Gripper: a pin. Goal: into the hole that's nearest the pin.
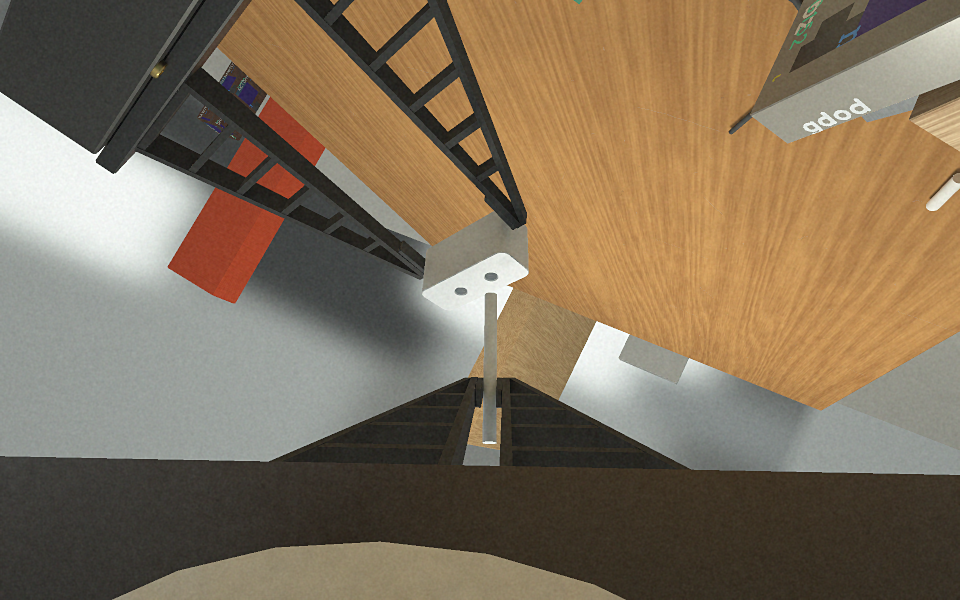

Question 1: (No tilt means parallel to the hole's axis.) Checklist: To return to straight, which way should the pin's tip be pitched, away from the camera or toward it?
The tip should be pitched 9° away from the camera.
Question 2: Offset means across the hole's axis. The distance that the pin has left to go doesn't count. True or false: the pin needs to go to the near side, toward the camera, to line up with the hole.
False
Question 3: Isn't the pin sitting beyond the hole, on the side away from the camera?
No
